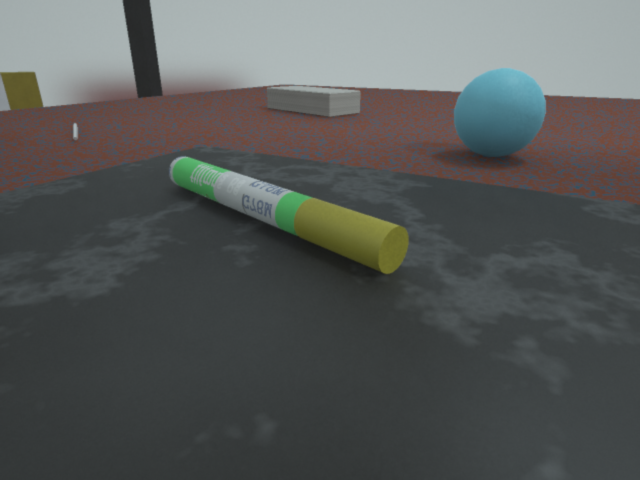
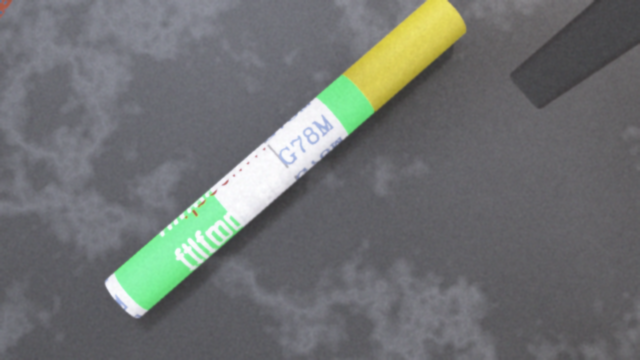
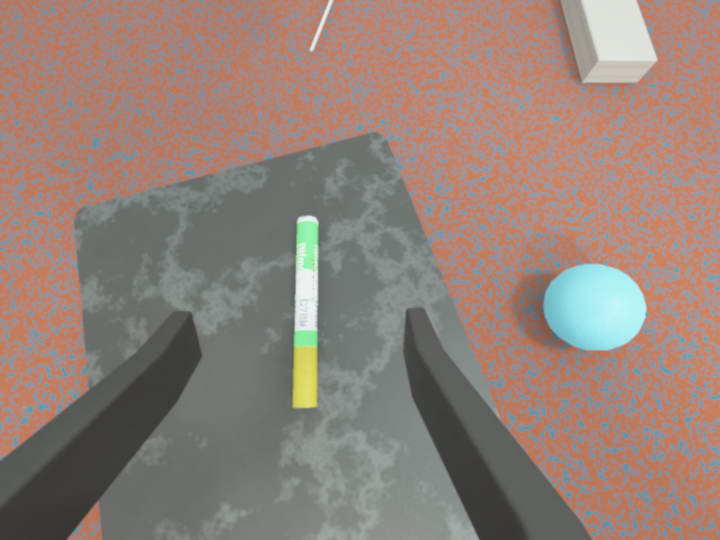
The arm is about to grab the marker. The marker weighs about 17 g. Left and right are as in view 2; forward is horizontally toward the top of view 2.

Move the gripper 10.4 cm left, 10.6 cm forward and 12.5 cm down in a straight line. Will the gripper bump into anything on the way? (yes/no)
yes
